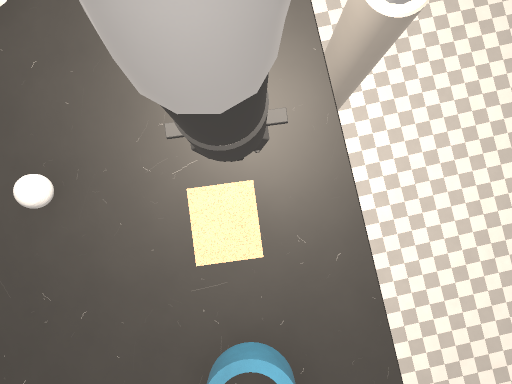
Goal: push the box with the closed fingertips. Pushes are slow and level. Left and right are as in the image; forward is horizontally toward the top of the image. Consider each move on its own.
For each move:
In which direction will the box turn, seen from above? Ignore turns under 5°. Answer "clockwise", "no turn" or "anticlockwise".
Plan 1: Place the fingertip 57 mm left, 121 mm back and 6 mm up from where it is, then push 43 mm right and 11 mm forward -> anticlockwise
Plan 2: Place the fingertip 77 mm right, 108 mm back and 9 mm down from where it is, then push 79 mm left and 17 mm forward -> clockwise
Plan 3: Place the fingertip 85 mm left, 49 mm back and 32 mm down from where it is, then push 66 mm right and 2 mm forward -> clockwise
